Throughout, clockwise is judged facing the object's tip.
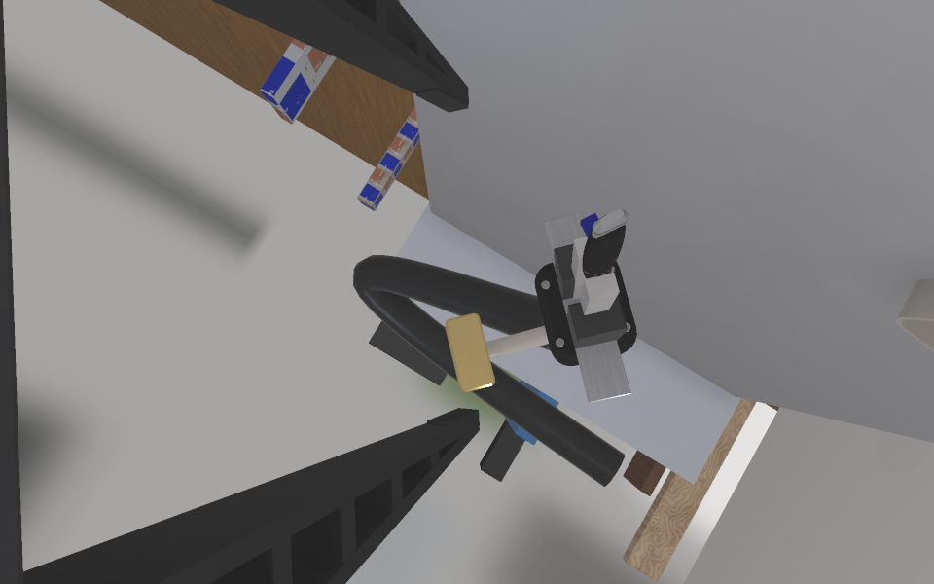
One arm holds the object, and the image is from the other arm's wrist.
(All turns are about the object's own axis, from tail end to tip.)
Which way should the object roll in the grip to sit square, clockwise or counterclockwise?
Clockwise
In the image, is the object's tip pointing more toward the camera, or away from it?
Toward
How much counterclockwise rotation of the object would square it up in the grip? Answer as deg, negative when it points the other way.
-12
